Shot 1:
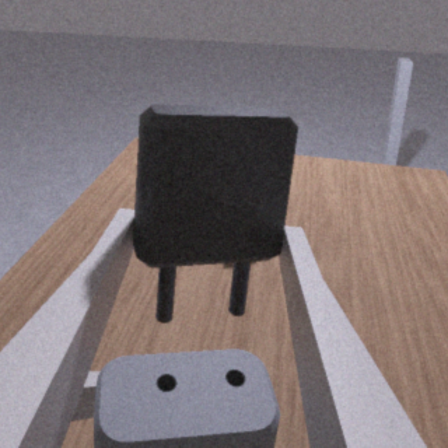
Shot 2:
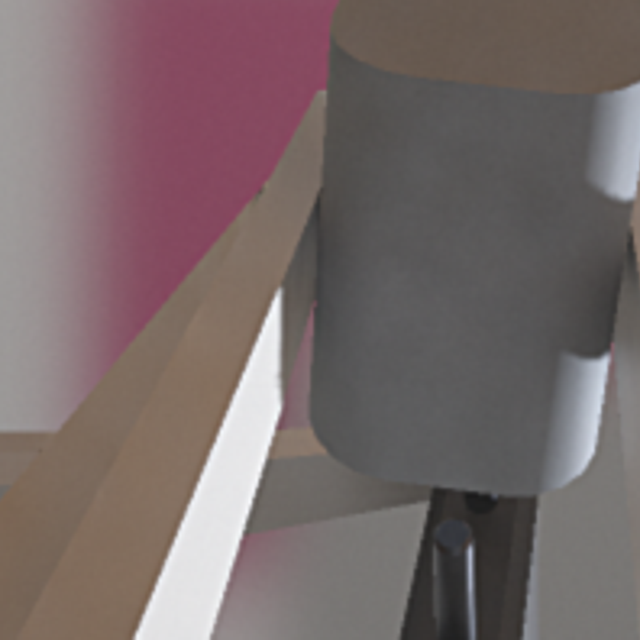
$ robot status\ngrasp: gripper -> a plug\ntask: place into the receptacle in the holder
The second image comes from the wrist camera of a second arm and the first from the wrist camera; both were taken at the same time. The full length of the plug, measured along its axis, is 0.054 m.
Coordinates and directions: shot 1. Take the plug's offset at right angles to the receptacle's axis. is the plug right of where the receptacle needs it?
no

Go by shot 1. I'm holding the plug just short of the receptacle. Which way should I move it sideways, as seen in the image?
Right.

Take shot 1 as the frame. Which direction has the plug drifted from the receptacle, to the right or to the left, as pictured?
It has drifted to the left.

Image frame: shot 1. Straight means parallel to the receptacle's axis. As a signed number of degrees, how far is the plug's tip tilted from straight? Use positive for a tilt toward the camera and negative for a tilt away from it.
+6°

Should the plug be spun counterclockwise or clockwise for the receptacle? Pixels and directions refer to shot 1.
Clockwise

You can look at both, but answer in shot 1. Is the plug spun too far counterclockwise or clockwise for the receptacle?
Counterclockwise

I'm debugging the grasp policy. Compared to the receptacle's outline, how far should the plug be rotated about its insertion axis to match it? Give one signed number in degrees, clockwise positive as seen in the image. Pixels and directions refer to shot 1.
5°

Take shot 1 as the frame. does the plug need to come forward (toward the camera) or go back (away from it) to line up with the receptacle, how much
back, 1 mm

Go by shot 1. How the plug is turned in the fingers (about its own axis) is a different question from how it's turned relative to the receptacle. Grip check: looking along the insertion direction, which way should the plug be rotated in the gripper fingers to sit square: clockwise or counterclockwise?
Clockwise
